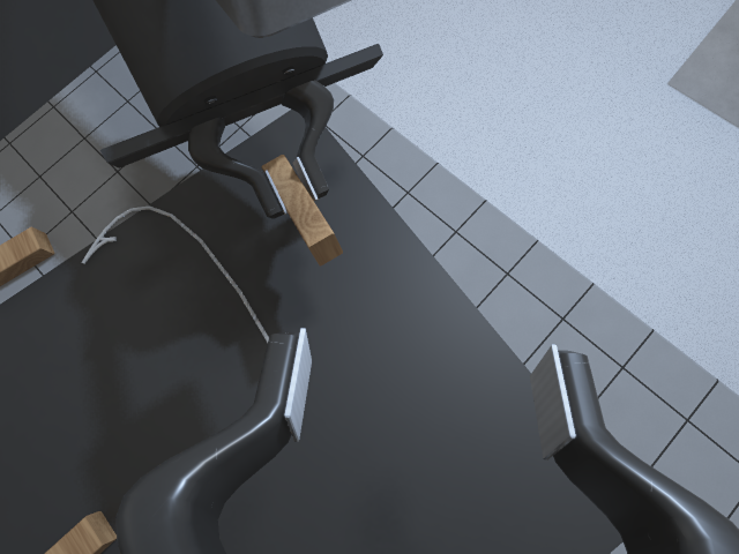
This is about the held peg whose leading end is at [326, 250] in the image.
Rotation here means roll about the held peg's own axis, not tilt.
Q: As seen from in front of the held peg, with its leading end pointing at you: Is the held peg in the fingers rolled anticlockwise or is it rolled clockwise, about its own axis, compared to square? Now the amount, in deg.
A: anticlockwise, 9°
